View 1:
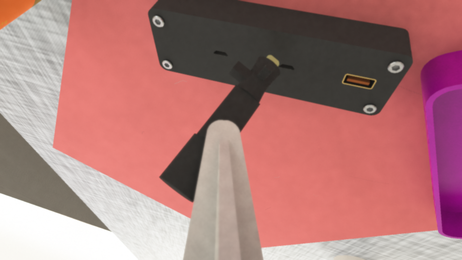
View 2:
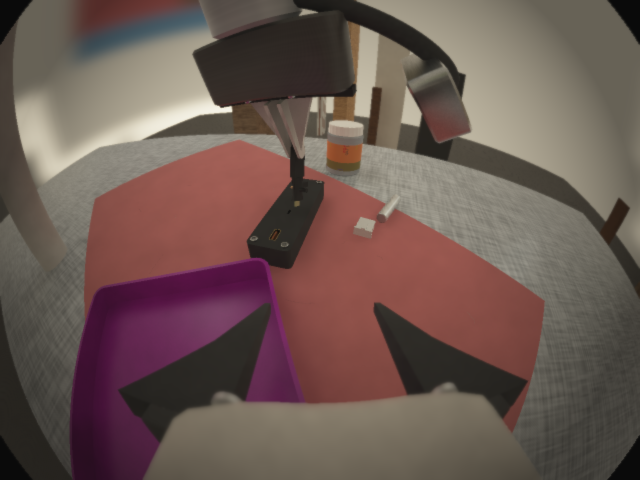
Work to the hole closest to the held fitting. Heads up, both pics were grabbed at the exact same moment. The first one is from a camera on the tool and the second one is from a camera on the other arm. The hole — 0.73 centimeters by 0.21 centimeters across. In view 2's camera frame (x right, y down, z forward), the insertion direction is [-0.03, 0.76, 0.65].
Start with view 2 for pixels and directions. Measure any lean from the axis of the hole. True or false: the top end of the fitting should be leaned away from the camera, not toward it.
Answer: False
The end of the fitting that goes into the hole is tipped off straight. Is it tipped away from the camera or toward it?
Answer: toward
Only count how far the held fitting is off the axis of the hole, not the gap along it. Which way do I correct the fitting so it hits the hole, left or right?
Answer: left
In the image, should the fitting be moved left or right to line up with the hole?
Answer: Left
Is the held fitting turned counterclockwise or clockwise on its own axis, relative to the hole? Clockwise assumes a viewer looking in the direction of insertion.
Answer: Clockwise
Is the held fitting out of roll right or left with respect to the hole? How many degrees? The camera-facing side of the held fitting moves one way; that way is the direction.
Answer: 24° left
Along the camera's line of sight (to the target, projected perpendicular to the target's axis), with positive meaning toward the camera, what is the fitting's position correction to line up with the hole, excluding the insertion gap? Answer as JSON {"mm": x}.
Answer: {"mm": 3.5}
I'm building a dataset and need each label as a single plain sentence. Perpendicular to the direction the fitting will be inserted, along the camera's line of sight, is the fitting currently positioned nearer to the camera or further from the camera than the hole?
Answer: It is positioned further from the camera.
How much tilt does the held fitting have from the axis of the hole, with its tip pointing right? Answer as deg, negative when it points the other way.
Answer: -2
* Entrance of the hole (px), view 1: (286, 66)
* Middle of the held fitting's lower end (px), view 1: (274, 58)
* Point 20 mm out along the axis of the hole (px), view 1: (278, 96)
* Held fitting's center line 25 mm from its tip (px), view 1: (247, 95)
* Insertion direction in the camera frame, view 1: [0.29, -0.76, 0.58]
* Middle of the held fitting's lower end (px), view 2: (297, 205)
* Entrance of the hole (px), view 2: (289, 211)
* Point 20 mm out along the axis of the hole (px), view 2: (287, 192)
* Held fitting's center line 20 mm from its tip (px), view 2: (297, 183)
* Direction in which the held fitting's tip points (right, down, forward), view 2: [-0.03, 0.90, 0.44]
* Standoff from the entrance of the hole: 3.8 mm
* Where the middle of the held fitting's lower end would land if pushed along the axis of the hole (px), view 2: (297, 209)
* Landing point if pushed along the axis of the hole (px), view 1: (276, 53)
